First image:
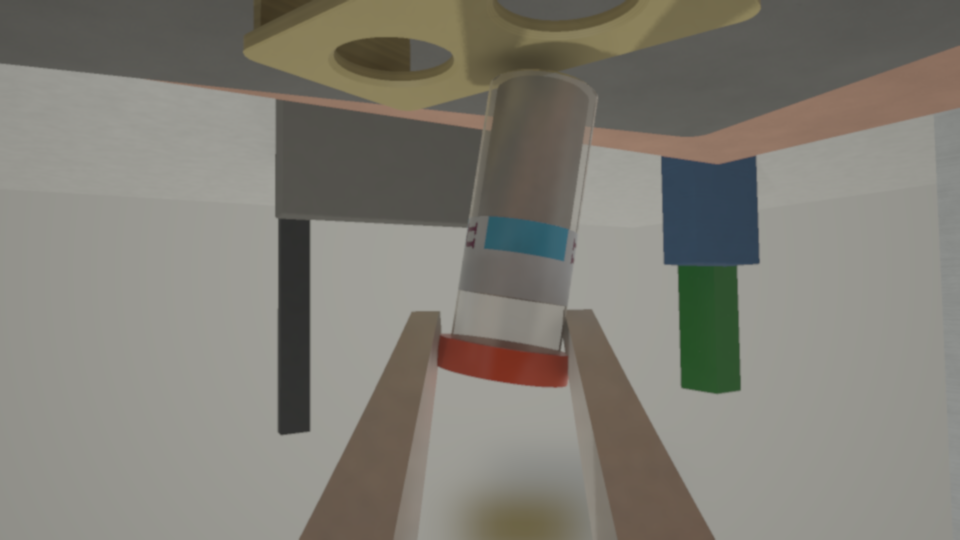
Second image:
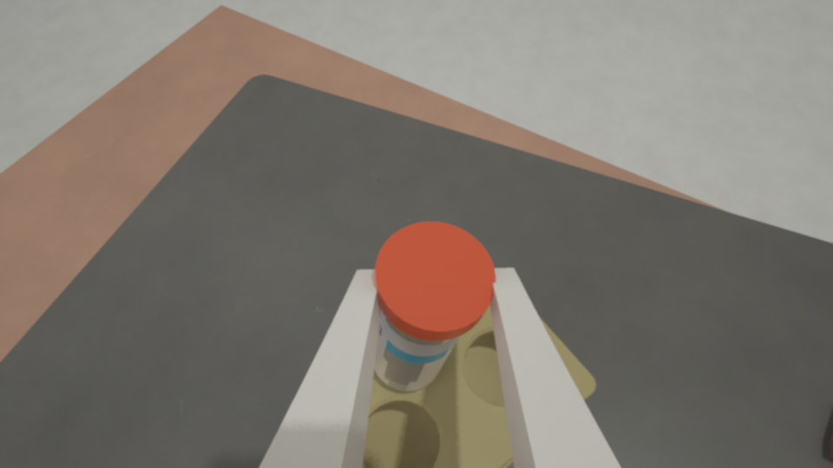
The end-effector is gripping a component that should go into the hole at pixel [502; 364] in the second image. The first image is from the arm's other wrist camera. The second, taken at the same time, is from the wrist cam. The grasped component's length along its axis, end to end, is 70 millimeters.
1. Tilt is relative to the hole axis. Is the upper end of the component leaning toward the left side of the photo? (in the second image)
No

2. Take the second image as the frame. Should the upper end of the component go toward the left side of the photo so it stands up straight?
Yes

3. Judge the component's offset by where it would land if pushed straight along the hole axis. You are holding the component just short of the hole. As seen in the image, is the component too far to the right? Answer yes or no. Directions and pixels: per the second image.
No

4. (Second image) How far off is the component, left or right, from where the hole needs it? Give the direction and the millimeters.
36.6 mm left
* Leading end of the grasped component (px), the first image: (543,89)
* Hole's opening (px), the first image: (394,64)
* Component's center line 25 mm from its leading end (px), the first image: (528,188)
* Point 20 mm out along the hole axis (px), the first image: (395,145)
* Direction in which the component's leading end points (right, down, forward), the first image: [0.15, -0.99, 0.05]
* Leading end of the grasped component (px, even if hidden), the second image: (406,356)
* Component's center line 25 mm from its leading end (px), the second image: (414,333)
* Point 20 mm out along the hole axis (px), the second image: (508,346)
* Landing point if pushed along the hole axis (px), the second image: (407,361)
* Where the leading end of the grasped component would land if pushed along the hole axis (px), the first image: (543,63)
